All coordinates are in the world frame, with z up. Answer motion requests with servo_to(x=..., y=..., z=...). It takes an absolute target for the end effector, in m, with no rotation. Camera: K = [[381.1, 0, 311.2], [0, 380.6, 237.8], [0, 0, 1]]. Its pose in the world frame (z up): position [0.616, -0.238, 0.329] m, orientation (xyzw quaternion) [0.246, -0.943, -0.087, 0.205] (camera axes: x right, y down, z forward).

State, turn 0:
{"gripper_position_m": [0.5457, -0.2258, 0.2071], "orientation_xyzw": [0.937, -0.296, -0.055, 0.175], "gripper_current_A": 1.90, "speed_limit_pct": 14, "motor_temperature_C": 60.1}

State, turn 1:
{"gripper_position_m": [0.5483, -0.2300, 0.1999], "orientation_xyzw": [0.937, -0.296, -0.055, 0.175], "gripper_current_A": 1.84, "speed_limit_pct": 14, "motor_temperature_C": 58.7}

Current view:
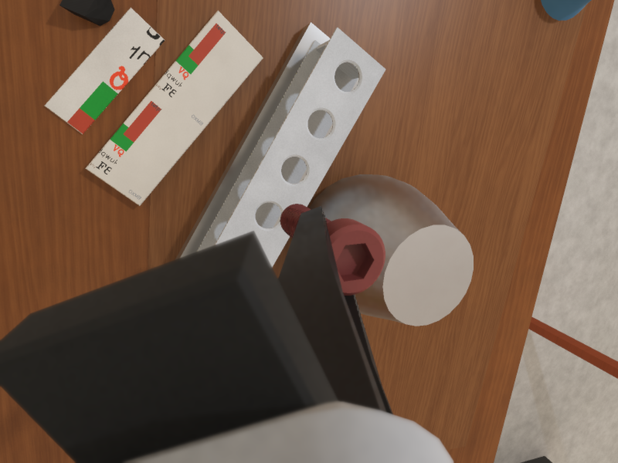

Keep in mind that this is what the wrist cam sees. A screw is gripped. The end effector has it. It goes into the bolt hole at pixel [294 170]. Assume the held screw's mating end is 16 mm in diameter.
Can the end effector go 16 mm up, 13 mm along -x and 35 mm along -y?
servo_to(x=0.5353, y=-0.2650, z=0.2159)
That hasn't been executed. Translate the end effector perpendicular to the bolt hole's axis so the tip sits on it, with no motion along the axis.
servo_to(x=0.5403, y=-0.2538, z=0.1999)
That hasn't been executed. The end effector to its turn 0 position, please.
servo_to(x=0.5457, y=-0.2258, z=0.2071)
